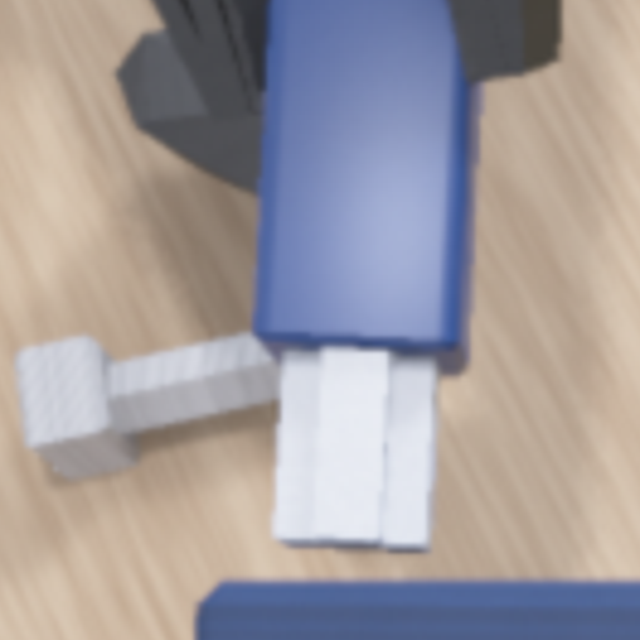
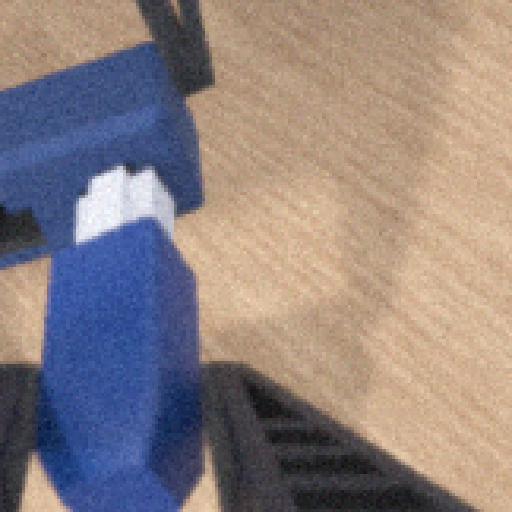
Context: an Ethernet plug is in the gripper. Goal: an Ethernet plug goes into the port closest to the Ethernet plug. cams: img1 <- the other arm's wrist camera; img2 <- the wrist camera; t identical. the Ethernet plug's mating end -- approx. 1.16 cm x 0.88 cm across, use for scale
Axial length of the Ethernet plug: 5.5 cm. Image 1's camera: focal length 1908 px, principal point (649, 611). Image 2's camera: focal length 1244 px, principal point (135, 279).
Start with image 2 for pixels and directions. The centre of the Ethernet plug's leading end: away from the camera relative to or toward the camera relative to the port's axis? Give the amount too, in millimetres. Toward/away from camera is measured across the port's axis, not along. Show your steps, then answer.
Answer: Image 2: tip at (125, 199), port at (126, 198)
Image 1: tip at (354, 547), port at (365, 586)
Let g be the gap along the axis, d the offset away from image 2's camera, and s the offset to the right in image 2
s ≈ -0.1 mm
In image 2 it looks 0.3 mm out along the axis: 0.58 g + 0.82 d = 0.3
In image 1 it looks 3.0 mm out along the axis: 1.0 g - 0.04 d - 0.03 s = 3.0
Solving: g = 2.9 mm, d = -1.7 mm
So: toward, 1.7 mm
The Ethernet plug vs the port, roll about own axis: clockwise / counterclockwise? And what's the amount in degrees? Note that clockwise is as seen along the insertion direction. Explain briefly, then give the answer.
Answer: Across its tip, its midline runs from (90, 215) to (162, 184)
Matched to the port, that would run from (87, 211) to (164, 188)
So it's rolled about 8° counterclockwise
So: counterclockwise, 8°
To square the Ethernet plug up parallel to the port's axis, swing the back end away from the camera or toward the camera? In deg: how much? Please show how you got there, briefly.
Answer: If it were straight, the Ethernet plug would be seen about 35° from end-on
It's seen about 37° from end-on
Its back end leans 37 - 35 = 2° away from the camera, so its tip points toward the camera
So: toward, 2°
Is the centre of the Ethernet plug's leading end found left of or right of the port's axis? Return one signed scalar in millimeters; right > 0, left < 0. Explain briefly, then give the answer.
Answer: Tip at (125, 199), port at (126, 198)
Gap along the axis ≈ 3.0 mm
Pushed straight in, it lands at (125, 188)
Its miss has a component of 0.5 px left
Scale that way ≈ 6.96 px/mm
Offset = 0.5 / 6.96 = 0.1 mm
So: -0.1
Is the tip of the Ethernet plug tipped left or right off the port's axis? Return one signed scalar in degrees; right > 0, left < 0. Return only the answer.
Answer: 1
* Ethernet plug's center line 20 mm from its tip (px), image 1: (367, 298)
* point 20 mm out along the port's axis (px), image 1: (369, 337)
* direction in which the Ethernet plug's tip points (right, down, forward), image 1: [-0.04, 1.00, -0.05]
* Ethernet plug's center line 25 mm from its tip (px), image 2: (123, 318)
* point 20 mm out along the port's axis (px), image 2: (127, 285)
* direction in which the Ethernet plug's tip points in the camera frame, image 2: [0.01, -0.65, 0.76]
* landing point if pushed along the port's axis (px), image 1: (353, 585)
